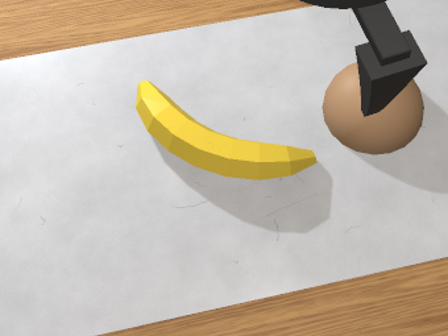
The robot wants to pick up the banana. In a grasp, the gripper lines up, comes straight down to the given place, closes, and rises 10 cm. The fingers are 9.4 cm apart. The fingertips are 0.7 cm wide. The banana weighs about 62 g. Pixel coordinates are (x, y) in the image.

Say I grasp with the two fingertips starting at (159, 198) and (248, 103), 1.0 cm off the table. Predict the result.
It's held firmly, and lifts cleanly.
